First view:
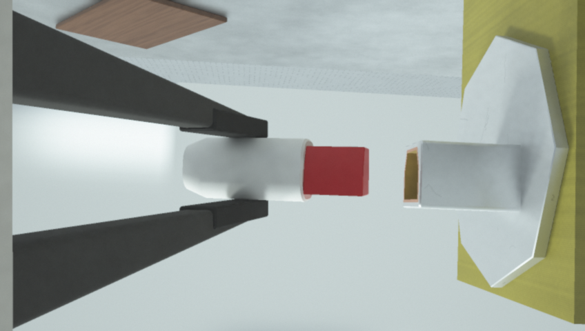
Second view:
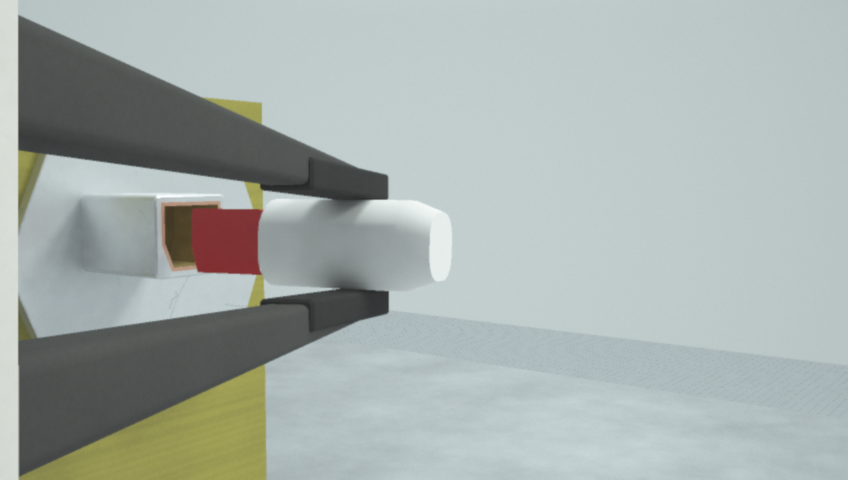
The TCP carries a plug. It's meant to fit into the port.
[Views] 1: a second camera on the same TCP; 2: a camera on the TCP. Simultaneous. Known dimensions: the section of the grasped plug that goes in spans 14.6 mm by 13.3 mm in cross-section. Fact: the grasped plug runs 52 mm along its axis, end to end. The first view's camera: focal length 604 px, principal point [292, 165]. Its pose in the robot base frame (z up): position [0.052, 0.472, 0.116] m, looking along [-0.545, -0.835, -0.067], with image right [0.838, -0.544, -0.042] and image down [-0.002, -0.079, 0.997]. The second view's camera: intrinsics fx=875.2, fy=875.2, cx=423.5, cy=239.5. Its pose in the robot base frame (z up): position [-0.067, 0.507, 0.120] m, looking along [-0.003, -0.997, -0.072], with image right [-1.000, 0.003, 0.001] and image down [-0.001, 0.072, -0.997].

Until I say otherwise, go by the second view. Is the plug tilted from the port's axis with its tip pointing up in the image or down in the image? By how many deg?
Down, 2 deg

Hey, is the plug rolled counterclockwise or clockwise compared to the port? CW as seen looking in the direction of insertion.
Clockwise

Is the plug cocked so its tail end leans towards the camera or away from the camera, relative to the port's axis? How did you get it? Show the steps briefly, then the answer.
Tip at [211, 240]
50 mm back along its center line: [431, 246]
If it were straight, that would be at [395, 252]
The difference has a component of 44.7 px away from the camera
At about 3.18 px/mm, that's 44.7 / 3.18 = 14.1 mm
Its tail end leans asin(14.1 / 50) = 16° that way, so its tip points towards the camera
=> Away

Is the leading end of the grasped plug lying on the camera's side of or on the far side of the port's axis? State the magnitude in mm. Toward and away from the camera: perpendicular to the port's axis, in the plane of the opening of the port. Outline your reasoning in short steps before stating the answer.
The second view: tip at [211, 240], port at [192, 235]
The first view: tip at [366, 171], port at [411, 175]
Let g be the gap along the axis, d the offset away from the second view's camera, and s the offset downward in the second view
s ≈ 0.8 mm
In the second view it looks 3.9 mm out along the axis: 0.63 g + 0.77 d = 3.9
In the first view it looks 12.3 mm out along the axis: 0.97 g + 0.25 d - 0.01 s = 12.3
Solving: g = 14.4 mm, d = -6.7 mm
=> Camera's side, 6.7 mm
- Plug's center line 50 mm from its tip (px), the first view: [197, 167]
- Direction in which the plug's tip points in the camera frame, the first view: [0.97, 0.02, -0.23]
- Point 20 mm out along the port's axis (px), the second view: [252, 239]
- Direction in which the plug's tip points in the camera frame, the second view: [-0.94, -0.02, 0.34]
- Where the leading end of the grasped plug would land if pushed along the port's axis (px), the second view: [168, 237]
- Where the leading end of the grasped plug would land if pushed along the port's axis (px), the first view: [417, 174]
